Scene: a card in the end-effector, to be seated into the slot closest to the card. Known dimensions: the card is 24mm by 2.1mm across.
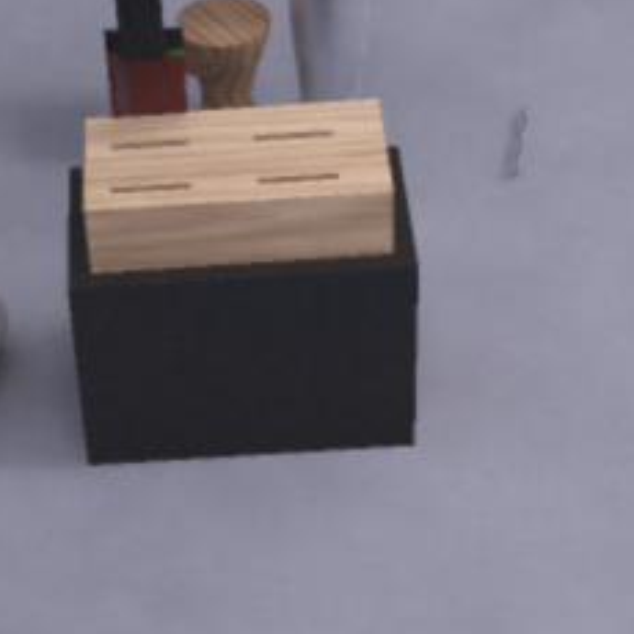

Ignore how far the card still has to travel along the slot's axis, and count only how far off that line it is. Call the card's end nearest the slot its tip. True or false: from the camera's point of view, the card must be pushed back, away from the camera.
False
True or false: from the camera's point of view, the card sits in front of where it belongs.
False
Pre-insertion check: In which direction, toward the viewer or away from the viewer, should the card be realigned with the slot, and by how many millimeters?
Toward the viewer, 7 mm
